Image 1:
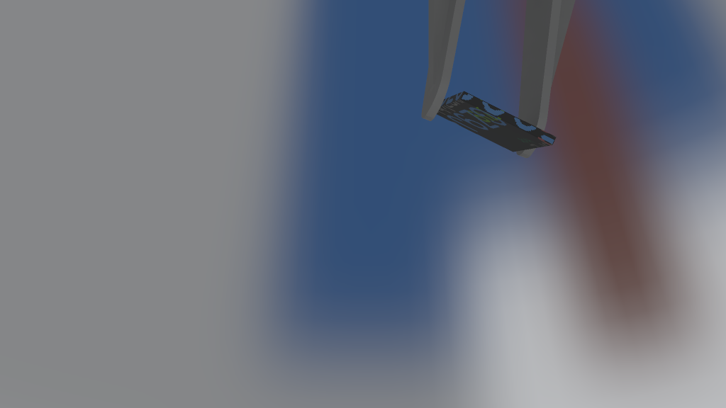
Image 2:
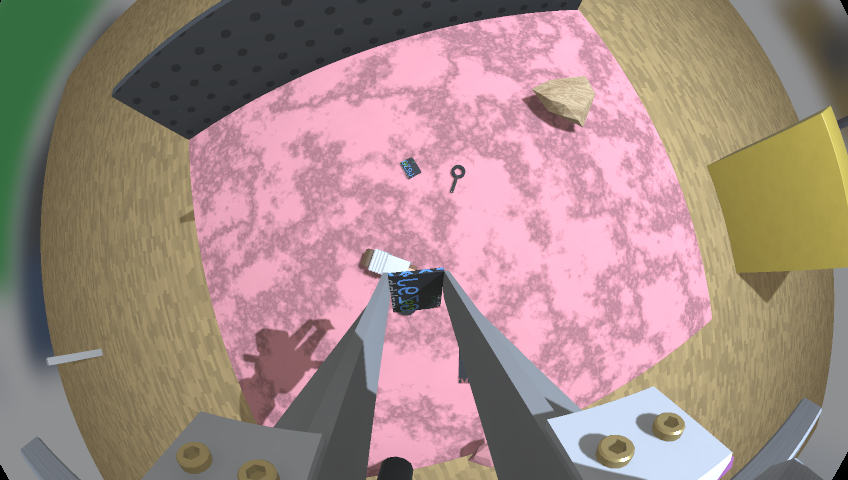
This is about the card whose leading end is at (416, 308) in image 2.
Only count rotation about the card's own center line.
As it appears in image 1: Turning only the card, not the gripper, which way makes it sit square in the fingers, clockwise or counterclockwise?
Counterclockwise
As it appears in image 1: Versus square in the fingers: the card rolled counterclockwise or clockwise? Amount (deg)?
Clockwise, 5°
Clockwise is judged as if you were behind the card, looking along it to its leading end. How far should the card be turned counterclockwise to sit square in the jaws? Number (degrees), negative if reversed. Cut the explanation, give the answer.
-5
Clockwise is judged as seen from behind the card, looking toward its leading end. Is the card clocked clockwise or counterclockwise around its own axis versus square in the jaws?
Counterclockwise
